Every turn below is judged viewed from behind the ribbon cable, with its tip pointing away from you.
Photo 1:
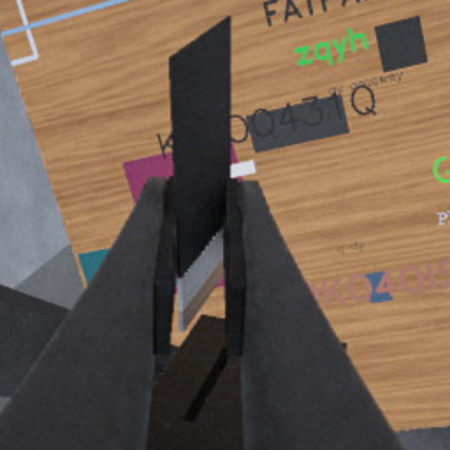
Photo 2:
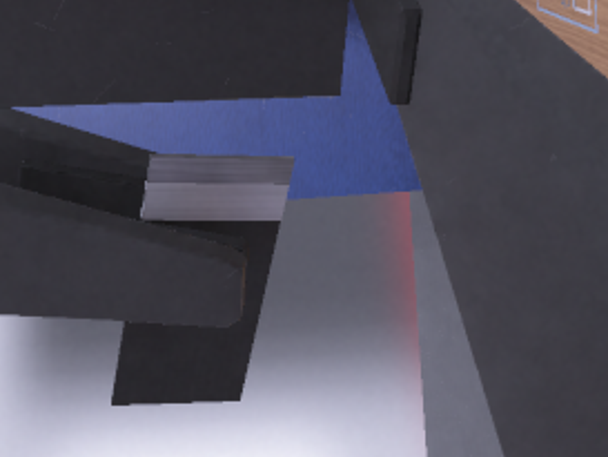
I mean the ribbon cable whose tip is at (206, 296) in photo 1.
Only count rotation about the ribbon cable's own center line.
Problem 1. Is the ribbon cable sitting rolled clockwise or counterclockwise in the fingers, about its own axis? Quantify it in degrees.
23° clockwise
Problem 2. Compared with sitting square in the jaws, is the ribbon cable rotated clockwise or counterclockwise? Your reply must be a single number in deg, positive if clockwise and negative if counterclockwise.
23
